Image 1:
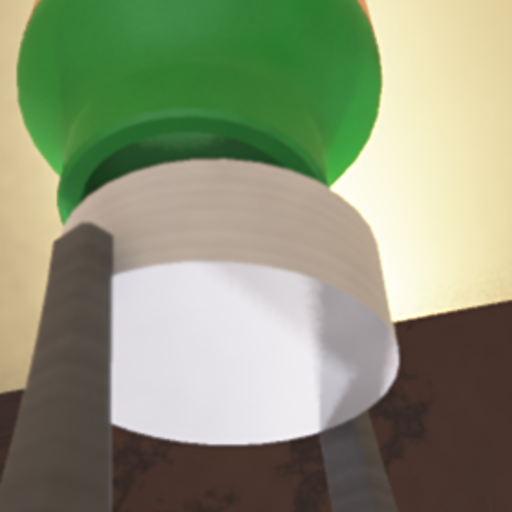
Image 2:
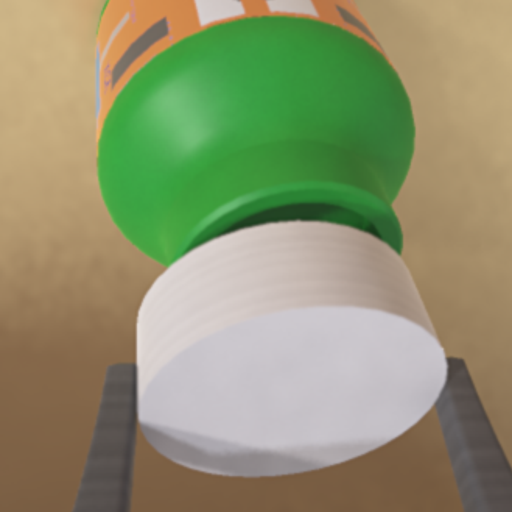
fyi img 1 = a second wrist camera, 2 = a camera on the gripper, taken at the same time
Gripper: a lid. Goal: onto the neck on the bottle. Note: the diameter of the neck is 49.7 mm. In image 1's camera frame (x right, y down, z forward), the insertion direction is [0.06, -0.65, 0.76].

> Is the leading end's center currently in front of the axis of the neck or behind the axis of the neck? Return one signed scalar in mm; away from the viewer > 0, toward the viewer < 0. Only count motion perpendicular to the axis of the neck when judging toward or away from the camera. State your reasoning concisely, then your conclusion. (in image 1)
Image 1: leading end at (216, 267), neck at (192, 216)
Image 2: leading end at (276, 320), neck at (288, 273)
Let g be the gap along the axis, d the offset away from image 1's camera, and s the offset to the right in image 1
s ≈ 4.5 mm
In image 1 it looks 8.6 mm out along the axis: 0.74 g + 0.67 d - 0.01 s = 8.6
In image 2 it looks 8.3 mm out along the axis: 0.79 g - 0.51 d + 0.33 s = 8.3
Solving: g = 9.9 mm, d = 2.0 mm
So: 2.0

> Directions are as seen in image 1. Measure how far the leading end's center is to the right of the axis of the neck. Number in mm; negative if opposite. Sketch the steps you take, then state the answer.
Leading end at (216, 267), neck at (192, 216)
Gap along the axis ≈ 9.9 mm
Pushed straight on, it lands at (216, 224)
Its miss has a component of 24.8 px to the right
Scale that way ≈ 5.51 px/mm
Offset = 24.8 / 5.51 = 4.5 mm
So: 4.5

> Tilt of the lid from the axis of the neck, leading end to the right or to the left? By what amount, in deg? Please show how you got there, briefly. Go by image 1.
Leading end at (216, 267)
10 mm back along its center line: (215, 318)
If it were straight, that would be at (216, 317)
The difference has a component of 0.1 px to the left
At about 6.16 px/mm, that's 0.1 / 6.16 = 0.0 mm
Its back end leans asin(0.0 / 10) = 0° that way
So: 0 degrees

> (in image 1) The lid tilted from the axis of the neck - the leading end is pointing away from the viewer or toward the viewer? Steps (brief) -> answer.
If it were straight, the lid would be seen about 52° from end-on
It's seen about 55° from end-on
Its back end leans 55 - 52 = 3° away from the viewer, so its leading end points toward the viewer
So: Toward

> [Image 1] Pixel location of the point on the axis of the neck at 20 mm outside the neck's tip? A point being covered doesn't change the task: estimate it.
(188, 309)

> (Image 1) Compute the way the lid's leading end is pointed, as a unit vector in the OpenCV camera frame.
[0.06, -0.69, 0.72]

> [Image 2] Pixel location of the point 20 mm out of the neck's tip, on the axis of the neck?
(311, 355)

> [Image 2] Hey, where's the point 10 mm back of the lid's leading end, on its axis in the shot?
(285, 363)

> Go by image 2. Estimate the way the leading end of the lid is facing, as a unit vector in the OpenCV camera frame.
[-0.12, -0.67, 0.73]

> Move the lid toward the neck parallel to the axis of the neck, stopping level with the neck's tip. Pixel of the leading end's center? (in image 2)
(266, 281)

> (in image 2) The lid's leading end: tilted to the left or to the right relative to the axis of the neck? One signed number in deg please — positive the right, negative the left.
1
